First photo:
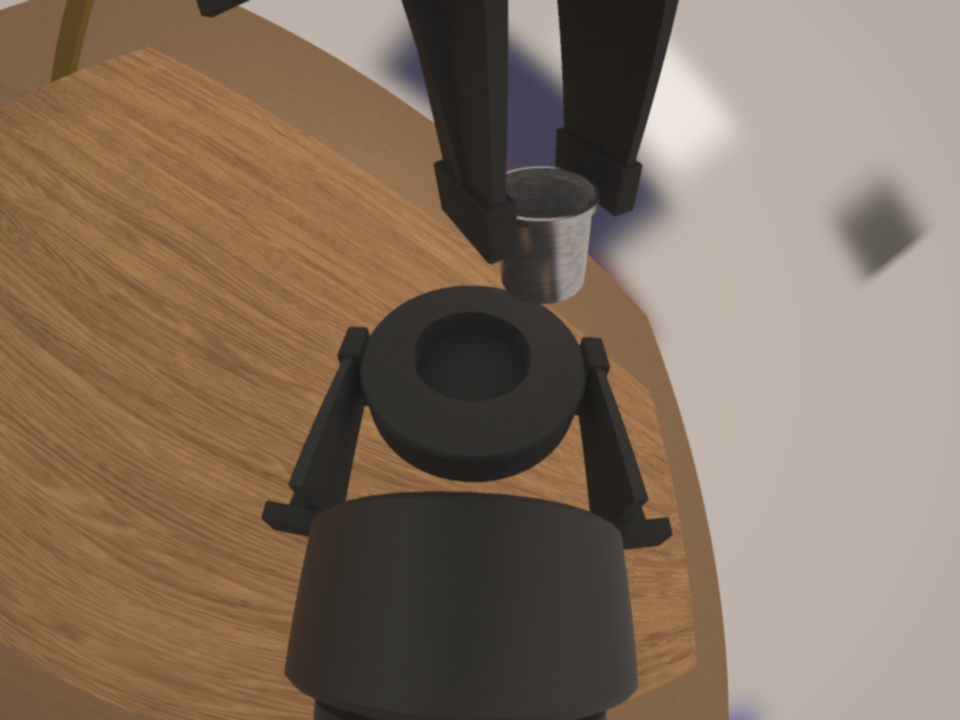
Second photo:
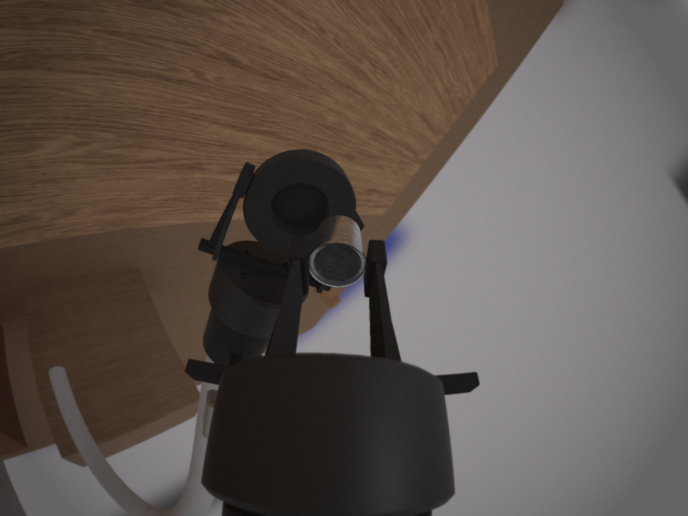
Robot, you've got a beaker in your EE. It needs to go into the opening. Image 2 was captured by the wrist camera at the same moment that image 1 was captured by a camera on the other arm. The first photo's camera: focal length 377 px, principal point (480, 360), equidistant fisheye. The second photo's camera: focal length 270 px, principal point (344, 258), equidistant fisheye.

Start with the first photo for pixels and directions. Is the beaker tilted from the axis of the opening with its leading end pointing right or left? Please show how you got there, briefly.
Leading end at (542, 274)
20 mm back along its center line: (541, 216)
If it were straight, that would be at (553, 213)
The difference has a component of 11.7 px left
At about 3.89 px/mm, that's 11.7 / 3.89 = 3.0 mm
Its back end leans asin(3.0 / 20) = 9° that way, so its leading end points right
Answer: Right
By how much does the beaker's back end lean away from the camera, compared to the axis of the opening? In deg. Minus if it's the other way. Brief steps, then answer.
Leading end at (542, 274)
20 mm back along its center line: (541, 216)
If it were straight, that would be at (553, 213)
The difference has a component of 3.3 px closer to the camera
At about 1.7 px/mm, that's 3.3 / 1.7 = 1.9 mm
Its back end leans asin(1.9 / 20) = 5° that way, so its leading end points farther from the camera
Answer: -5
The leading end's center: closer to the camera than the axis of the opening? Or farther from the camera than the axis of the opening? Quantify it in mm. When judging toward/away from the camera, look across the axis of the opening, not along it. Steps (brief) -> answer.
The first photo: leading end at (542, 274), opening at (472, 352)
The second photo: leading end at (338, 234), opening at (299, 210)
Let g be the gap along the axis, d the offset away from the first photo's camera, and s the offset to the right in the first photo
s ≈ 18.3 mm
In the first photo it looks 23.3 mm out along the axis: 0.67 g + 0.74 d - 0.09 s = 23.3
In the second photo it looks 14.4 mm out along the axis: 0.5 g - 0.71 d + 0.5 s = 14.4
Solving: g = 25.5 mm, d = 10.6 mm
Answer: 10.6 mm farther
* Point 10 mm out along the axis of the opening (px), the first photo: (473, 329)
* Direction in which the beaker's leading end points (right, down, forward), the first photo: [0.12, 0.59, 0.80]
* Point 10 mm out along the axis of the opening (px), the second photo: (300, 218)
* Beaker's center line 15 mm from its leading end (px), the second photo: (338, 250)
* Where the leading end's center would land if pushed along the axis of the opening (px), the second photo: (332, 211)
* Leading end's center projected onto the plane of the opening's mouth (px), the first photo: (530, 335)
